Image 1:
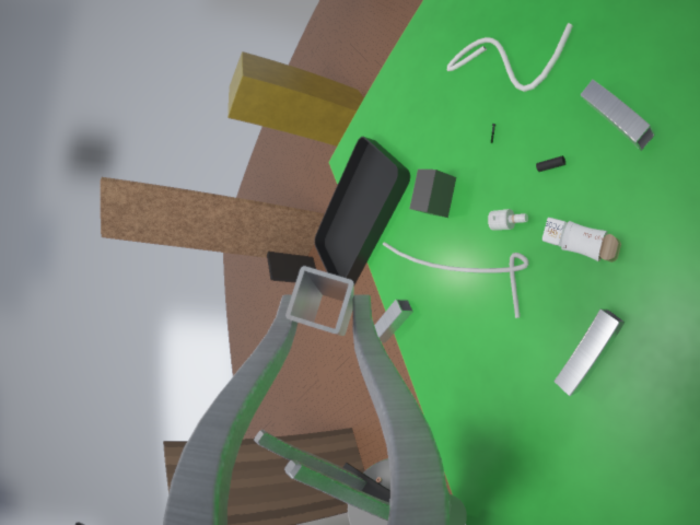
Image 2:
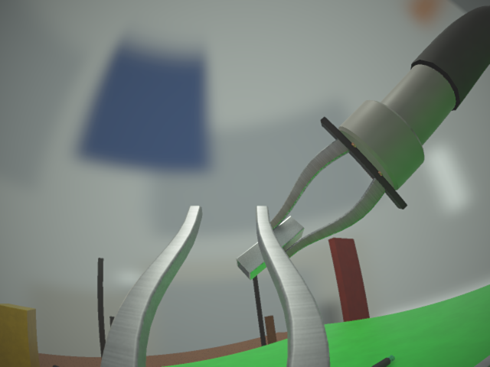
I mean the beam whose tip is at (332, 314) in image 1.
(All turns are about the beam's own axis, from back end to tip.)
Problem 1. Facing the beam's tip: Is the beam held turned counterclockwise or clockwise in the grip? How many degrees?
counterclockwise, 17°

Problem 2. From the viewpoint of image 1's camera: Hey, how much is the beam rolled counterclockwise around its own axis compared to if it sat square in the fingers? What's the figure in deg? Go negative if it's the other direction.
-17
